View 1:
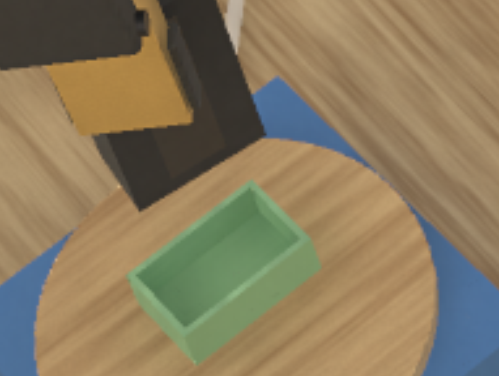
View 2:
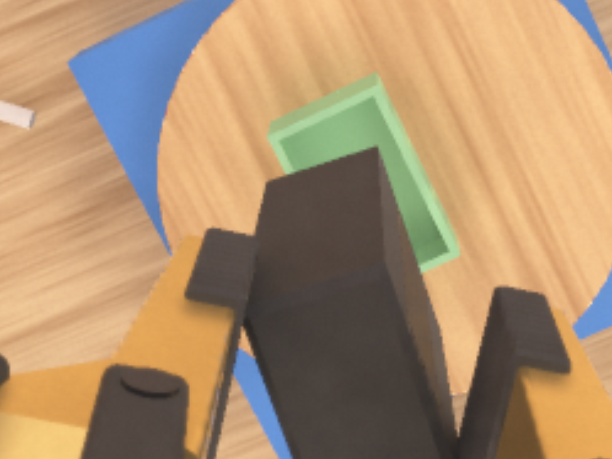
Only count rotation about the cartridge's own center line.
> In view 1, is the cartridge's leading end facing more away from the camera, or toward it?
away

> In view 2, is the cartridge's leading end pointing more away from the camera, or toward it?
away

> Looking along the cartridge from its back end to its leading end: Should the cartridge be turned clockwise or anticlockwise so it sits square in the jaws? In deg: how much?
clockwise, 30 degrees

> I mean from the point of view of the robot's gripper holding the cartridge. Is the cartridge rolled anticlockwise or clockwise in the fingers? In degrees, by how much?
anticlockwise, 30 degrees

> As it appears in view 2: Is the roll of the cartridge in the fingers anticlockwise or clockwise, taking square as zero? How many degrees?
anticlockwise, 30 degrees

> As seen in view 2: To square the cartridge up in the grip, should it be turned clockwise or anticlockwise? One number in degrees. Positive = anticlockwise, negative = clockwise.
-30
